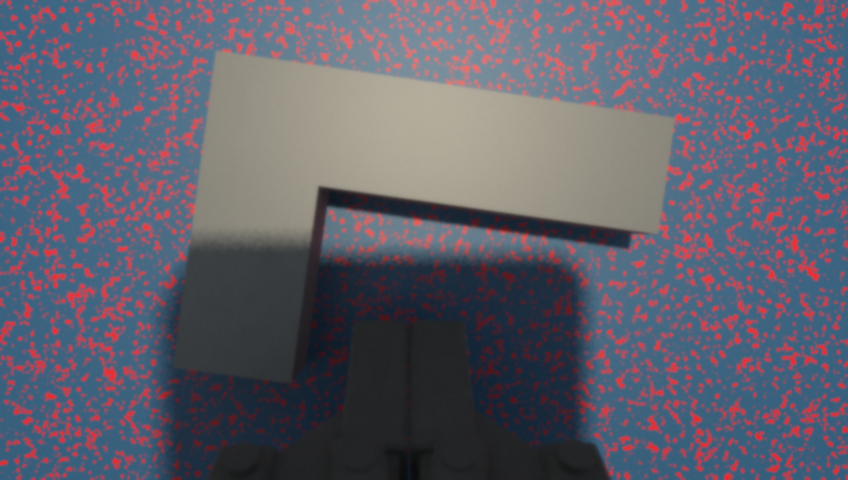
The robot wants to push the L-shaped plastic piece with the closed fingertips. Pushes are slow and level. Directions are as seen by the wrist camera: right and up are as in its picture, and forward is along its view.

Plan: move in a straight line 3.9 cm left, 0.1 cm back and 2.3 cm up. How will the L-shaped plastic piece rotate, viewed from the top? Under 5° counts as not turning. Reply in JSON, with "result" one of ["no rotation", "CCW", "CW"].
{"result": "CW"}

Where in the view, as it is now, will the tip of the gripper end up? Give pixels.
(184, 229)

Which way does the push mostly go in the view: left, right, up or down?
left

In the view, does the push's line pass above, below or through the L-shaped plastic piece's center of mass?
Below it
